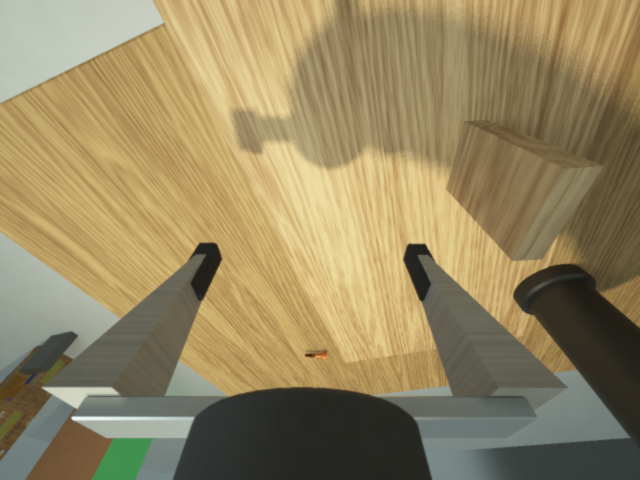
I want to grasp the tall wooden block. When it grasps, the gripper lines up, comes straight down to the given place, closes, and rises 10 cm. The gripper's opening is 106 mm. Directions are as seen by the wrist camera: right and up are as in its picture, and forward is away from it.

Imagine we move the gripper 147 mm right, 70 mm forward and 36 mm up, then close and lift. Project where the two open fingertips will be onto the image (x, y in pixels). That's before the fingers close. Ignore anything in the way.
(424, 206) and (546, 206)

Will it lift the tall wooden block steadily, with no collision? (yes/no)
yes

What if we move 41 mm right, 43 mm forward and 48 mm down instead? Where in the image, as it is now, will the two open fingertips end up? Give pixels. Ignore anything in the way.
(298, 312) and (439, 313)

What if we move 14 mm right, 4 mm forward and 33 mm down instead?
(246, 306) and (426, 306)

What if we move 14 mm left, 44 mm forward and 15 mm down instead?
(225, 268) and (365, 268)

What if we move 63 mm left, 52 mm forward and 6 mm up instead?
(168, 240) and (302, 240)

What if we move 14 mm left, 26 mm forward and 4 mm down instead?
(215, 255) and (370, 256)

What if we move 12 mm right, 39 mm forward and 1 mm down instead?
(258, 249) and (402, 250)

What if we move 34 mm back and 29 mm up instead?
(187, 189) and (432, 190)

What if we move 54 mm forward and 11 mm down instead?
(248, 262) and (381, 262)
